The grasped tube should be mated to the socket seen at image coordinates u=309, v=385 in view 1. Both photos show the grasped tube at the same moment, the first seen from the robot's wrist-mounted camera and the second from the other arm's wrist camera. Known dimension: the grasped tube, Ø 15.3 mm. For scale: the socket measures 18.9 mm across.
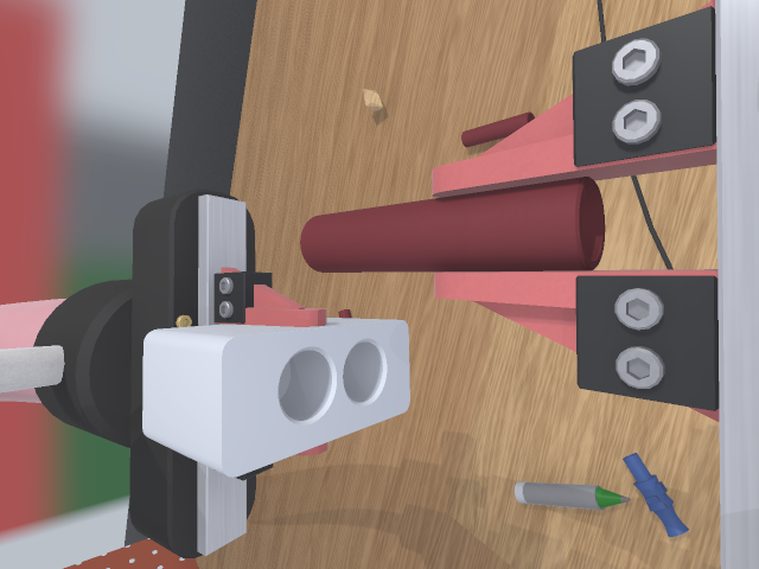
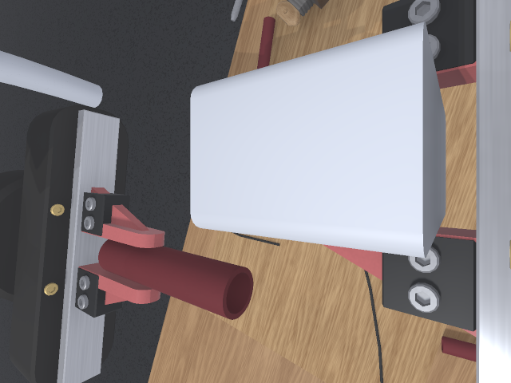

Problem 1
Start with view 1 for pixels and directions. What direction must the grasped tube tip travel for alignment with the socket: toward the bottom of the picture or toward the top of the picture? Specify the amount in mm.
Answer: Down, 38 mm
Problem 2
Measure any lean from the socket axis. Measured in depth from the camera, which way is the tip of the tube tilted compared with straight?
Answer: Away from the camera
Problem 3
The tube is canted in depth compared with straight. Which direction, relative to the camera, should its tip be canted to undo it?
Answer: Toward the camera
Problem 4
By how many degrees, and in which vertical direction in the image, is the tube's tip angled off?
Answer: 3° up
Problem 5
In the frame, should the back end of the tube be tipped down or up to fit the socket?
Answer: up
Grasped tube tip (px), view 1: (323, 243)
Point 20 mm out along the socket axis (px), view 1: (363, 395)
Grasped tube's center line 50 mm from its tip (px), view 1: (497, 230)
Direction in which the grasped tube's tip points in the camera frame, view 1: [-0.75, 0.01, 0.67]
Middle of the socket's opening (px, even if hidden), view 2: (258, 165)
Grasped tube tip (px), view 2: (239, 292)
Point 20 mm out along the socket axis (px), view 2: (209, 167)
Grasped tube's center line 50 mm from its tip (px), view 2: (138, 260)
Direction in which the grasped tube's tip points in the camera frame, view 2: [0.83, 0.04, -0.55]
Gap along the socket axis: 7 mm
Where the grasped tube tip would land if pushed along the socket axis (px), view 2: (257, 298)
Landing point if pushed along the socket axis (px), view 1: (306, 246)
